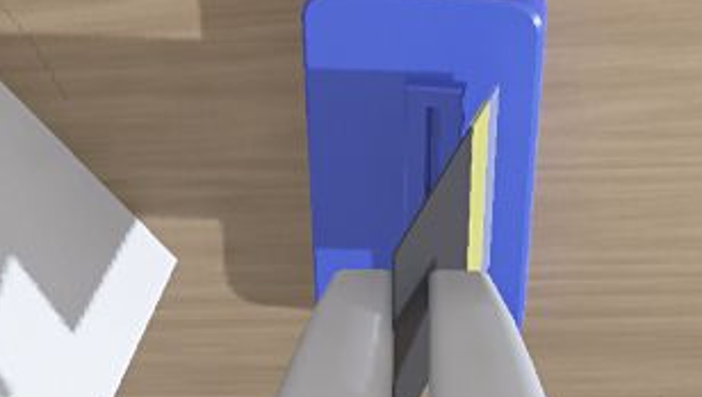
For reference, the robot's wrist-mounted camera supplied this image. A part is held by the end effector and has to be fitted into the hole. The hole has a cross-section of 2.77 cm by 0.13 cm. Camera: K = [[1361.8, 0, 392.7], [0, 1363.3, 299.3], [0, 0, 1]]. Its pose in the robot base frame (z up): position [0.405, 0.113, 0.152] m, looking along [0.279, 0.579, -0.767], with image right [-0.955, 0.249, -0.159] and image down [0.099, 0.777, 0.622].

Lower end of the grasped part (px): [491, 178]
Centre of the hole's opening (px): [431, 203]
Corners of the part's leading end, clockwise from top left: [493, 87], [498, 88], [489, 260], [485, 259]
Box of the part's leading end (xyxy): [485, 87, 498, 260]
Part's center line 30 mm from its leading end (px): [412, 322]
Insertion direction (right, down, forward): [0.16, -0.62, 0.77]
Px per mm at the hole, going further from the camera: 6.3
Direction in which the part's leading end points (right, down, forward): [0.34, -0.59, 0.73]
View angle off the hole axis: 36°
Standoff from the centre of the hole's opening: 0.2 mm
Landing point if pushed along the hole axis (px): [491, 177]
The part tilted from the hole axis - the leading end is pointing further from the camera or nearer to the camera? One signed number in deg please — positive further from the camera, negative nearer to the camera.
-2
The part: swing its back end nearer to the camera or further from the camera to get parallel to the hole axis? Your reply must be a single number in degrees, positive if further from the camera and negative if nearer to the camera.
-2
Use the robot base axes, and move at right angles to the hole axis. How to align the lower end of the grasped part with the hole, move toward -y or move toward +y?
+y
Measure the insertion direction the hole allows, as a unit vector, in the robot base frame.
[0.00, 0.00, -1.00]
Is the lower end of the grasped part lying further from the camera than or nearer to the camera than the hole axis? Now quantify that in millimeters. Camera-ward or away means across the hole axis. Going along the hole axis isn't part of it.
Nearer, 5.8 mm
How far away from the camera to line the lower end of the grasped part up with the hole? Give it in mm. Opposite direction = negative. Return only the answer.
+5.8
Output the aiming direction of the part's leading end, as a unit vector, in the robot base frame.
[-0.18, 0.05, -0.98]
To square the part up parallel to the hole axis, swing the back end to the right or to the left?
Right
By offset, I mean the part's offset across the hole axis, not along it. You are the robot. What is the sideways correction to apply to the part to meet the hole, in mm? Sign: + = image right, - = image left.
-6.9 mm
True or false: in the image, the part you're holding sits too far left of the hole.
False
